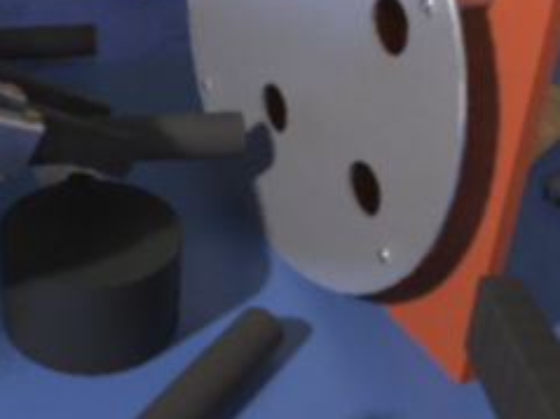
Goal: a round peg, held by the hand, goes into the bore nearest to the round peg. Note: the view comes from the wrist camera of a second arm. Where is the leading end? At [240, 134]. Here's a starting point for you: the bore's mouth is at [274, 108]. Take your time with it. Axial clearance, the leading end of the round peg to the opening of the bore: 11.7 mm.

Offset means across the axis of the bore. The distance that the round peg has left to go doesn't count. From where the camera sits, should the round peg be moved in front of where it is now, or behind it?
in front

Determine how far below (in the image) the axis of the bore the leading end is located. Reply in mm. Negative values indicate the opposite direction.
5

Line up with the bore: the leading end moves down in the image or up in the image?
up

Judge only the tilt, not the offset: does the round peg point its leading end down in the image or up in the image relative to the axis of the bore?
down

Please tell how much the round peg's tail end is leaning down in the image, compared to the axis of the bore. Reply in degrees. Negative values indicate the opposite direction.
-10

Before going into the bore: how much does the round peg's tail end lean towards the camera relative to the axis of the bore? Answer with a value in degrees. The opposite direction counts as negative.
-13

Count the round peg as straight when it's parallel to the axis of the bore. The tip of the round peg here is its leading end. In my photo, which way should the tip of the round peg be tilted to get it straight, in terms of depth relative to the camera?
Away from the camera
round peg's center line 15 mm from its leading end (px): [191, 136]
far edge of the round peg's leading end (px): [235, 136]
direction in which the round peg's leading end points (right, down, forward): [0.99, -0.04, 0.10]
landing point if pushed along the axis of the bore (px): [274, 127]
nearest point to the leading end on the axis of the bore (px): [240, 116]
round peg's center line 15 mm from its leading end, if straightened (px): [196, 144]
